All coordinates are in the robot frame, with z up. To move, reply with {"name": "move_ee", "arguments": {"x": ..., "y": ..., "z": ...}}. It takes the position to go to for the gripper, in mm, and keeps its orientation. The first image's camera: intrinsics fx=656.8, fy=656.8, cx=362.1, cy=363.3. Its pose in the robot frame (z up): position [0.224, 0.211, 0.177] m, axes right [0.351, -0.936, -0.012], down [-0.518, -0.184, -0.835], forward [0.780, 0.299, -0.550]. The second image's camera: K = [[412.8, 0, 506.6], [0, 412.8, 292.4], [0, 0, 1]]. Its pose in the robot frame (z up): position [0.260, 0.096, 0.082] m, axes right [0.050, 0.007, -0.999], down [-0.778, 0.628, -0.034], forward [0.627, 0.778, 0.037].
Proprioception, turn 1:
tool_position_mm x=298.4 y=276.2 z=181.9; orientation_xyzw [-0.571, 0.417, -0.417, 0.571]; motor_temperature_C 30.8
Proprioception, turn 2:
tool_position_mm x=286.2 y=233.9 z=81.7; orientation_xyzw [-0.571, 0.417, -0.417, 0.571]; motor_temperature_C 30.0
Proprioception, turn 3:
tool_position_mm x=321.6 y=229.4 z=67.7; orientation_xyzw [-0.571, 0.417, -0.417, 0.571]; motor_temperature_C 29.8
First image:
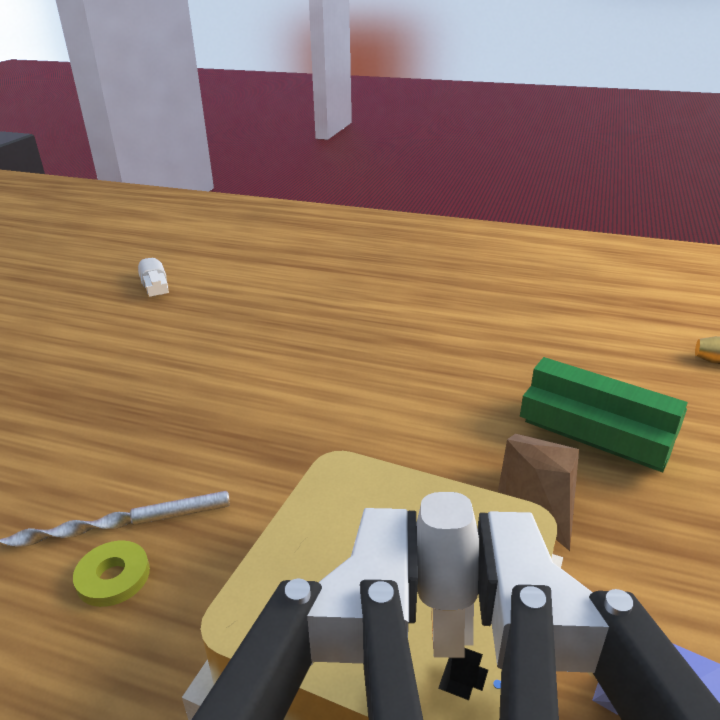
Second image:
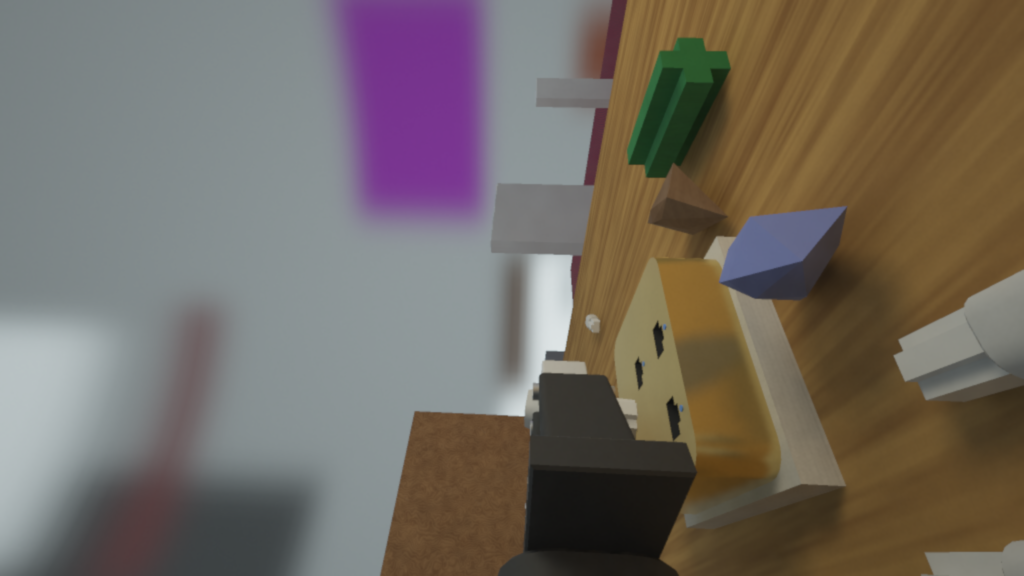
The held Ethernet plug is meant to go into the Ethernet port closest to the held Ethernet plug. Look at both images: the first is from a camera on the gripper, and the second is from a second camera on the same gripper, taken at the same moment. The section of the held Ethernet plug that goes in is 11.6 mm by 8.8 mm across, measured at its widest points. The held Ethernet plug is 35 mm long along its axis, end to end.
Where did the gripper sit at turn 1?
x=298.4 y=276.2 z=181.9
